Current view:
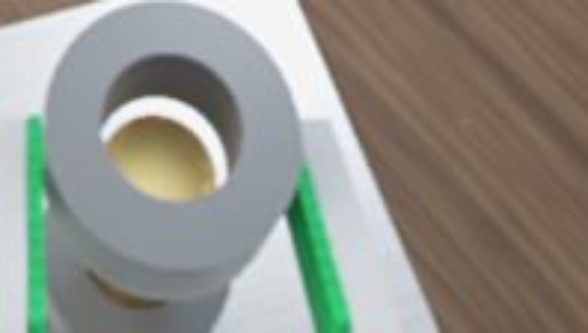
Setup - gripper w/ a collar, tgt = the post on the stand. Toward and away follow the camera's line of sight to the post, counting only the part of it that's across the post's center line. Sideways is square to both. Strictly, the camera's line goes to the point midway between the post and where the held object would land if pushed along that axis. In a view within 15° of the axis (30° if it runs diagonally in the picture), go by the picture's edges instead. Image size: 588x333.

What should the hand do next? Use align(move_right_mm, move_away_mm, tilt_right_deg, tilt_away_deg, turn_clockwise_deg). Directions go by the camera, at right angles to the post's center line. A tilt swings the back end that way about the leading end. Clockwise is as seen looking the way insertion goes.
align(0.0, 0.0, 0, 0, 0)
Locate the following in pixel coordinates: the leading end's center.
(160, 165)
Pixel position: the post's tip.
(158, 170)
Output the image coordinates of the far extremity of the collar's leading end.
(191, 54)
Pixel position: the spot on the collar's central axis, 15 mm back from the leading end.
(170, 129)
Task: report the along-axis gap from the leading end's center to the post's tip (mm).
2.2 mm
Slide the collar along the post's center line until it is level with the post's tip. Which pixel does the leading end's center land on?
(158, 170)
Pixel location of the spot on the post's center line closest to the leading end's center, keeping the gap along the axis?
(160, 165)
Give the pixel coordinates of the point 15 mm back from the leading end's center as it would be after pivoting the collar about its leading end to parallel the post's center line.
(170, 129)
